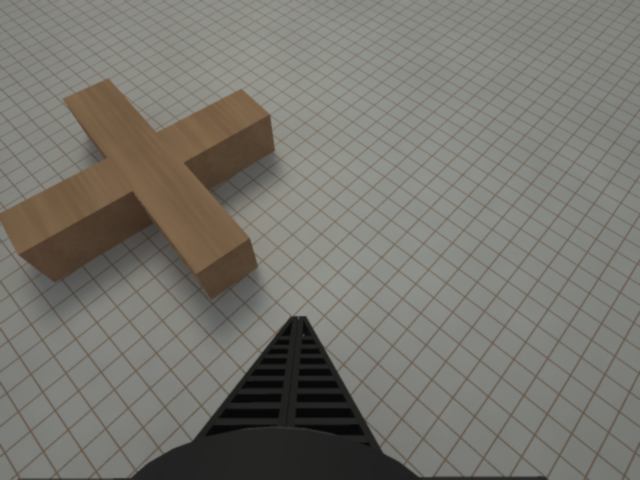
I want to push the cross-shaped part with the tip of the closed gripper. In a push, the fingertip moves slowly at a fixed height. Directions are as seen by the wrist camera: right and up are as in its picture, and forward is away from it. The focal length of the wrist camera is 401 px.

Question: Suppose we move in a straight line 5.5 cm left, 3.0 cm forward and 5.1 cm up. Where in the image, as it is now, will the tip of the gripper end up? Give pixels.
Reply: [186, 203]

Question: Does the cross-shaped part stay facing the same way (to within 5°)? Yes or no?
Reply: Yes

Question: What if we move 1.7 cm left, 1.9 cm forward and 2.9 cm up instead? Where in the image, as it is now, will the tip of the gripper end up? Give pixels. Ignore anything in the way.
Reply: [263, 249]
